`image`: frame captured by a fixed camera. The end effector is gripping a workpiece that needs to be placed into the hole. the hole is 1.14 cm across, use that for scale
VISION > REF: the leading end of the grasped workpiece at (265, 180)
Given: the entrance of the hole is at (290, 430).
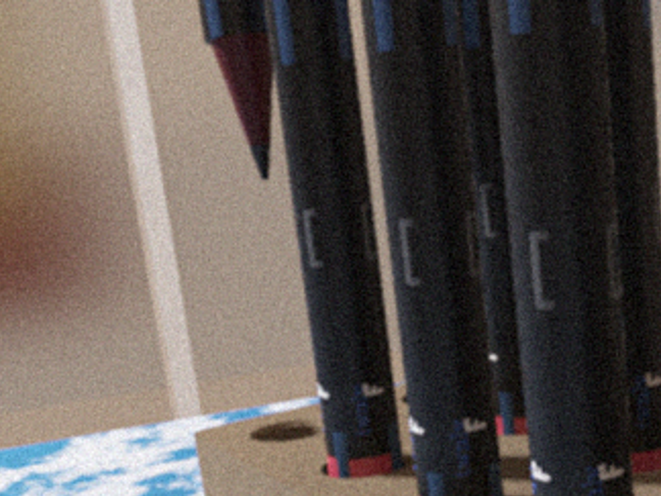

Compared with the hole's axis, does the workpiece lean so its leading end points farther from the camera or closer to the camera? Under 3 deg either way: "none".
closer

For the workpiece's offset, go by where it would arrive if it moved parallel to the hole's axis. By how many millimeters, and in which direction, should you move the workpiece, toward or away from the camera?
7.6 mm away from the camera

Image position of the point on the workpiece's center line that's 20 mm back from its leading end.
(241, 36)

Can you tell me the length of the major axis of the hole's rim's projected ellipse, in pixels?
72 px

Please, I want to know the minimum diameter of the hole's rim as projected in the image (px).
17 px

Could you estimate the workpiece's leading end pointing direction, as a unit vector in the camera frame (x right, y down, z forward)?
[0.13, 0.97, 0.22]

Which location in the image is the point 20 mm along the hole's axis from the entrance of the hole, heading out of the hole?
(272, 306)

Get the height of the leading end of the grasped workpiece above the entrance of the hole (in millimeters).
39.5 mm
